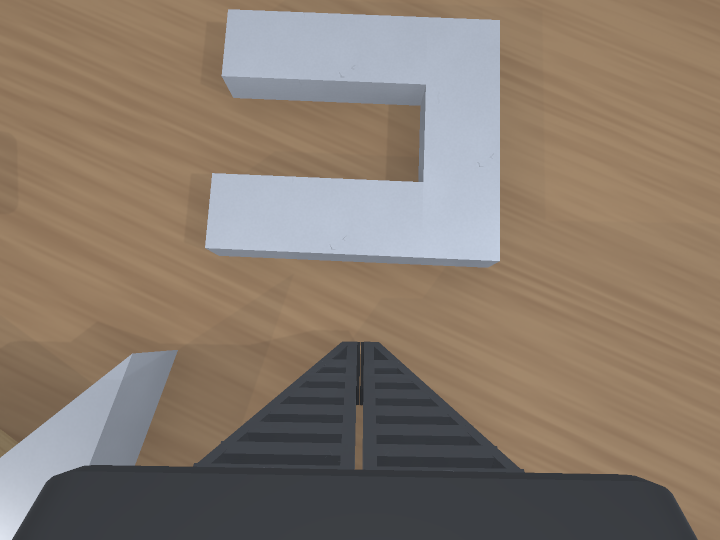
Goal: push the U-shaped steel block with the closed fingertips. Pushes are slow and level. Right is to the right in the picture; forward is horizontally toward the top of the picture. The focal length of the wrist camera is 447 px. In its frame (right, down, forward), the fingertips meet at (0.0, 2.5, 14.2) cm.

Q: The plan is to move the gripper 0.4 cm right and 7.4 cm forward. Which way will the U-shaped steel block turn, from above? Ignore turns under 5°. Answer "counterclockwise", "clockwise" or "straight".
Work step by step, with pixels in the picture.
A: The push goes from (360, 350) to (372, 130).
In the picture, it goes mostly up.
The center of mass is at (373, 139).
The push's line passes through the center of mass.
Pushing up, through the center of mass, slides it with almost no turn.
Answer: straight

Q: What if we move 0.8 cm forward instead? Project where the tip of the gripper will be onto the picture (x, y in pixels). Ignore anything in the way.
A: (360, 323)
